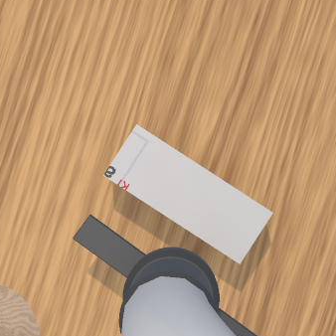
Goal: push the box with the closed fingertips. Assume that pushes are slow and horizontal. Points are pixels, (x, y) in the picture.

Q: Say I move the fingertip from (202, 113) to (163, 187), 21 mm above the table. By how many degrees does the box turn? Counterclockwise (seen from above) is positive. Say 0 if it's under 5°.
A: 25

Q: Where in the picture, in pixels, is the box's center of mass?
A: (187, 194)

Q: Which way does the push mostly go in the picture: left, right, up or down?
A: down
